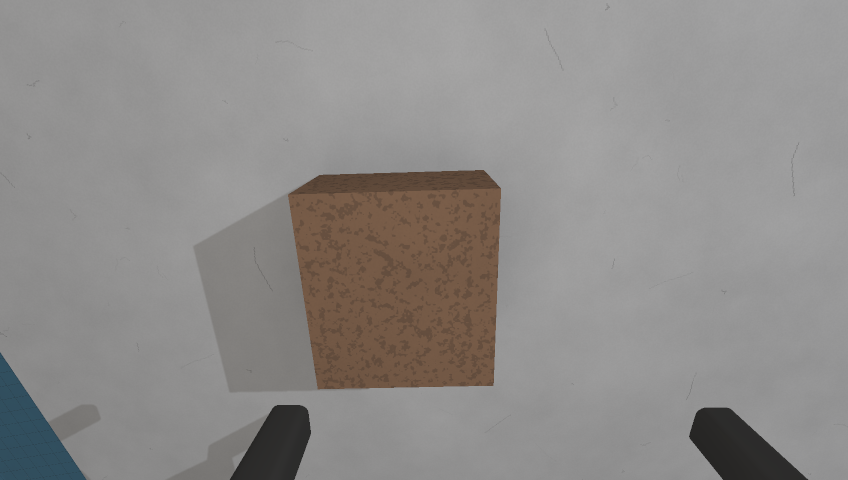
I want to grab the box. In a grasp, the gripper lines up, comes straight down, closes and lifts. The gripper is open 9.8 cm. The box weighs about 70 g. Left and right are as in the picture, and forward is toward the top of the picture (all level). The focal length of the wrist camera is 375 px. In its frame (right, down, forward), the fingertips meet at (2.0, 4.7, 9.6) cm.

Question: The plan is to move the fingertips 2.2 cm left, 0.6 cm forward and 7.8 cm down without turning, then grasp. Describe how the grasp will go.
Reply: It's held firmly, and lifts cleanly.

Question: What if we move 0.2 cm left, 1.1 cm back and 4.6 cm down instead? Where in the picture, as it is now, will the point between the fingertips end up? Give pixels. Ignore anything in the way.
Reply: (469, 349)
